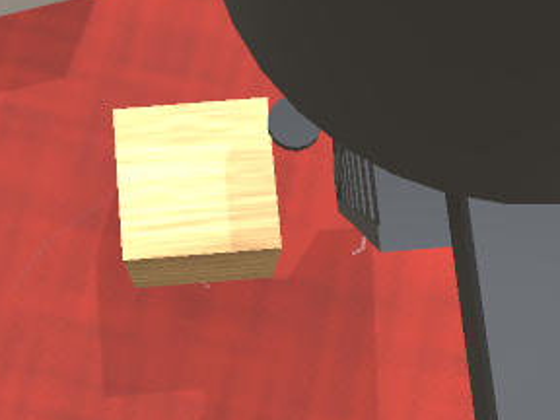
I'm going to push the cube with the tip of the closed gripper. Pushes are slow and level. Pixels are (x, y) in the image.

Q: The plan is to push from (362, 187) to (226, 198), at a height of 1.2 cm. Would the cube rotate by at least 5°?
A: No
